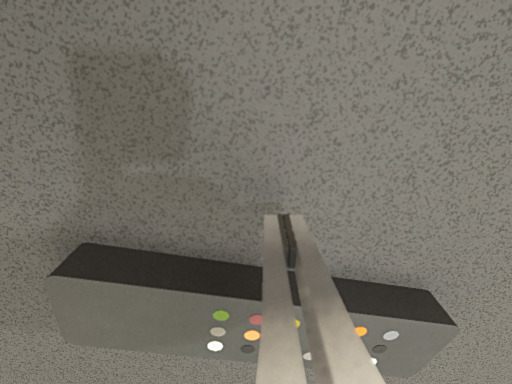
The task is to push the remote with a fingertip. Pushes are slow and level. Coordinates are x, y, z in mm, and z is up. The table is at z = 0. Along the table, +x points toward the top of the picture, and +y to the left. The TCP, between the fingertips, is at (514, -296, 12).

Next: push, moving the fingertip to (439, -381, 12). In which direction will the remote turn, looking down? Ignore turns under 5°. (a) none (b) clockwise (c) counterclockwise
b

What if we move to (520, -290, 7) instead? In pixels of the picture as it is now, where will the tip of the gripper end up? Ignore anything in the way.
(266, 202)

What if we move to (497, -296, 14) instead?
(280, 260)
